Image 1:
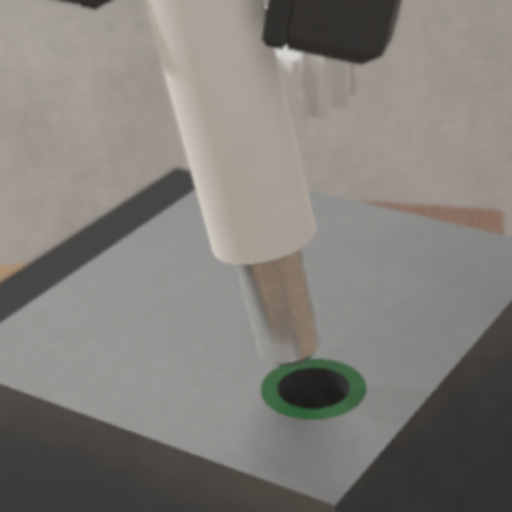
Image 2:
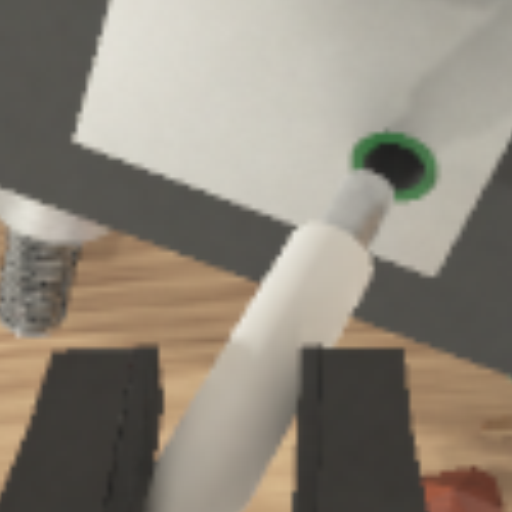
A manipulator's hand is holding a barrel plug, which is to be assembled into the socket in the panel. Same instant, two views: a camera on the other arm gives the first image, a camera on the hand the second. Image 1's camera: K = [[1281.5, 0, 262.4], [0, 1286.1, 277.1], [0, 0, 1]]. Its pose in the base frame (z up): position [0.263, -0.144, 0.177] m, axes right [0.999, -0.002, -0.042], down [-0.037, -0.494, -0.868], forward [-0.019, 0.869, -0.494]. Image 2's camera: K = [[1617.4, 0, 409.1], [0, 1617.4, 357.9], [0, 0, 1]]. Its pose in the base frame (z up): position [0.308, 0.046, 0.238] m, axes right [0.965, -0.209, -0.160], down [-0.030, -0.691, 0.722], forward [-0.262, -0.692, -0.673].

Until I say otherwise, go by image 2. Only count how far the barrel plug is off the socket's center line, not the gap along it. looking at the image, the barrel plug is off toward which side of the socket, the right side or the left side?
the left side

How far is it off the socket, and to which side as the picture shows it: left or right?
1.7 mm to the left

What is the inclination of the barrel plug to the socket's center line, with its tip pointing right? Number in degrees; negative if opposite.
+10

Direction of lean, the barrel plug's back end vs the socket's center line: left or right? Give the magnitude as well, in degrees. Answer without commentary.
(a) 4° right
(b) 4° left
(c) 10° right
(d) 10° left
d

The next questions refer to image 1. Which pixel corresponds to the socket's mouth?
(313, 388)

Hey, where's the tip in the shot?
(292, 353)

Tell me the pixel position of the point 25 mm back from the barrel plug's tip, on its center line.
(223, 75)

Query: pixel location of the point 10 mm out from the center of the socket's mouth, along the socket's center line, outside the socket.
(310, 286)

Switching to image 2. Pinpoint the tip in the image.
(371, 186)

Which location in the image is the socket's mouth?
(394, 167)

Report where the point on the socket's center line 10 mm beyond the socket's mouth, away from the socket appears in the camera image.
(376, 233)

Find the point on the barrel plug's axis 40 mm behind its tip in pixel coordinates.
(202, 481)

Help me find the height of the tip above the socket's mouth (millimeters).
3.3 mm

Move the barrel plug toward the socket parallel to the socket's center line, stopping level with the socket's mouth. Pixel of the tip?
(377, 165)

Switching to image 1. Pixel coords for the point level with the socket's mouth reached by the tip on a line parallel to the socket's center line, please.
(294, 386)

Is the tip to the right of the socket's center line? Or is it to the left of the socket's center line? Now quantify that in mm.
left, 1.7 mm

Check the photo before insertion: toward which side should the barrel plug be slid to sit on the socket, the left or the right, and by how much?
The right, 1.7 mm
